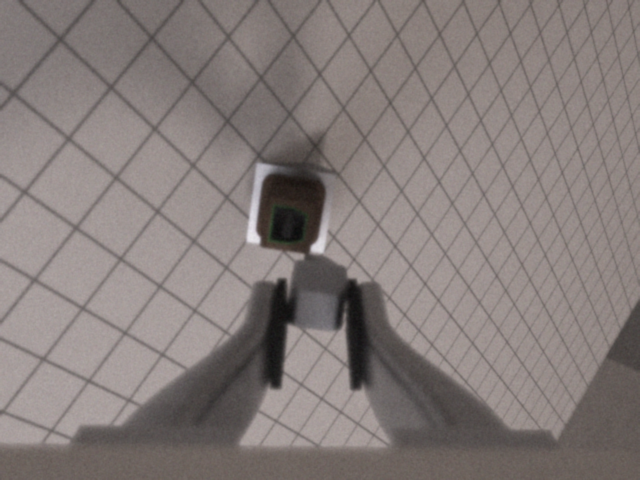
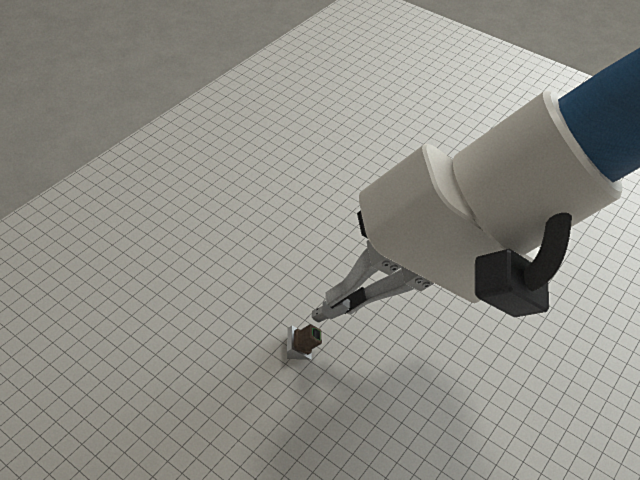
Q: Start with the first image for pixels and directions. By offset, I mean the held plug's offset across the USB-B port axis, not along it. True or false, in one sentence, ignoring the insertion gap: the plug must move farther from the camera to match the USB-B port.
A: False, it must not move farther from the camera.

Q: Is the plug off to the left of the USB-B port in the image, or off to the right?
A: It's off to the right.

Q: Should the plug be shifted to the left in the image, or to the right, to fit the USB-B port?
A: It should be shifted to the left.

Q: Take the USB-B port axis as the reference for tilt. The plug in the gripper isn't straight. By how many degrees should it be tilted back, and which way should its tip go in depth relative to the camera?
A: 7°, tip toward the camera

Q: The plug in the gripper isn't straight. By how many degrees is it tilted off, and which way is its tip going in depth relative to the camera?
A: 7°, tip away from the camera

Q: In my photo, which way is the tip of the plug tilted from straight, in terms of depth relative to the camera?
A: Away from the camera
